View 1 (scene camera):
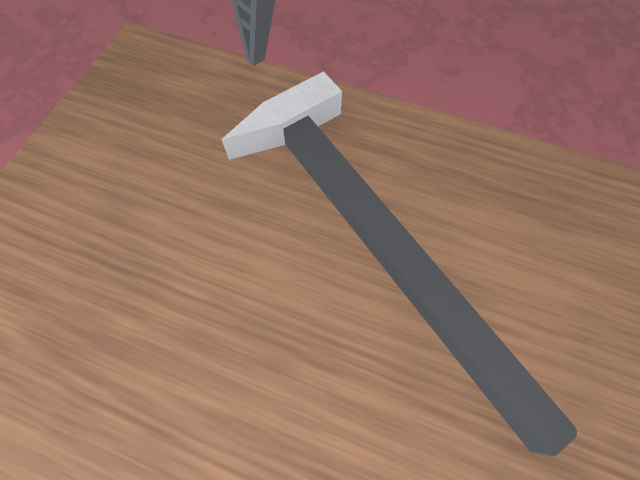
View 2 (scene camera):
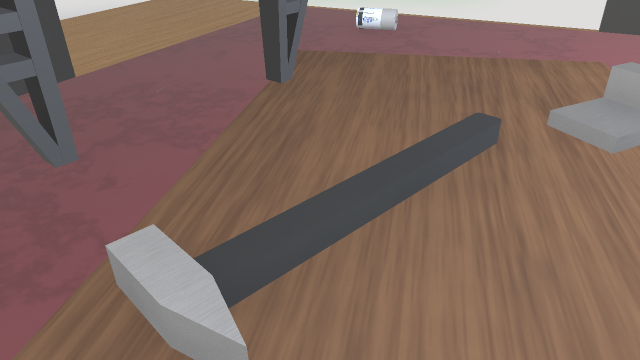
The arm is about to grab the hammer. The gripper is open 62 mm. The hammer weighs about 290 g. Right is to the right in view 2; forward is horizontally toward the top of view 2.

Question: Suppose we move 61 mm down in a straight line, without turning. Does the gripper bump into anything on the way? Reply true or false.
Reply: false
